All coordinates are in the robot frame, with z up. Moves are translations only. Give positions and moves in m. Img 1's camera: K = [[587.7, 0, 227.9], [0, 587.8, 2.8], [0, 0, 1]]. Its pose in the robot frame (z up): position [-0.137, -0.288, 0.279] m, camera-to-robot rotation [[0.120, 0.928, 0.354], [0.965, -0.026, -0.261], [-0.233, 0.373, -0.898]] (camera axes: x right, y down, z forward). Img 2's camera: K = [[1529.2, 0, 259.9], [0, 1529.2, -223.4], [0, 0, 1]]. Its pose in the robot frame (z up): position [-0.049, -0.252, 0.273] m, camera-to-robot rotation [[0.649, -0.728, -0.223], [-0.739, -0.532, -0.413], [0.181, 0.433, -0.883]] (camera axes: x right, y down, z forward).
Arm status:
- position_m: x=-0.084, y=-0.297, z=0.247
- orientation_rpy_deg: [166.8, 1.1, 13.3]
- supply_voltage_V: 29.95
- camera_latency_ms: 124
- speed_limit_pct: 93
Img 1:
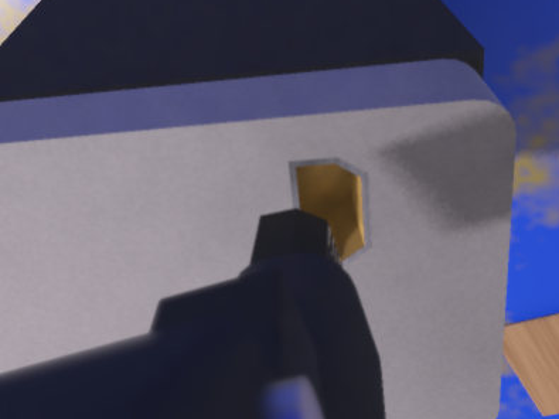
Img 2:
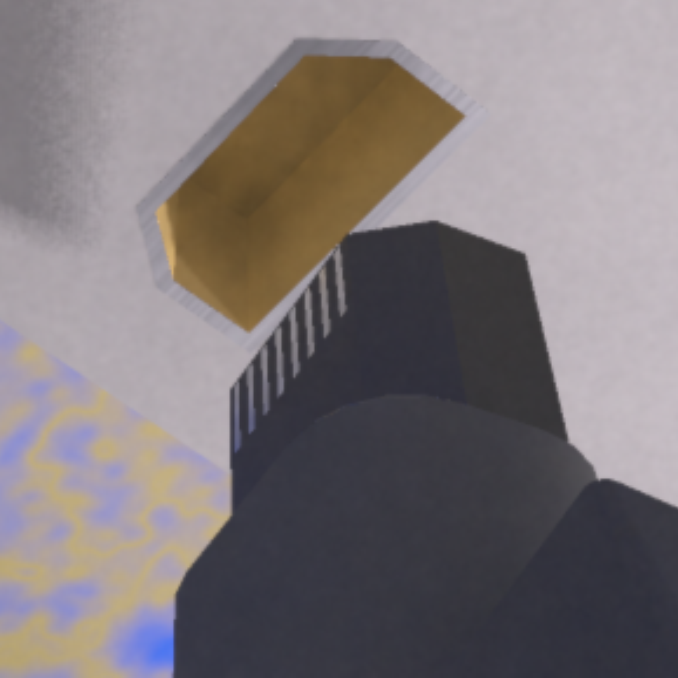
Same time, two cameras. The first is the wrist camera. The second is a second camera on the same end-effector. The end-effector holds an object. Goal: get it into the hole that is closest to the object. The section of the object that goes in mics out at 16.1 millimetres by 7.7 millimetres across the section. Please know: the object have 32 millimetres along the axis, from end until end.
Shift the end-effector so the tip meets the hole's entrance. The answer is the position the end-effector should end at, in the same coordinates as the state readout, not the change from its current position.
x=-0.084, y=-0.295, z=0.238

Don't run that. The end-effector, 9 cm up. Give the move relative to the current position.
x=0.000, y=0.000, z=0.090
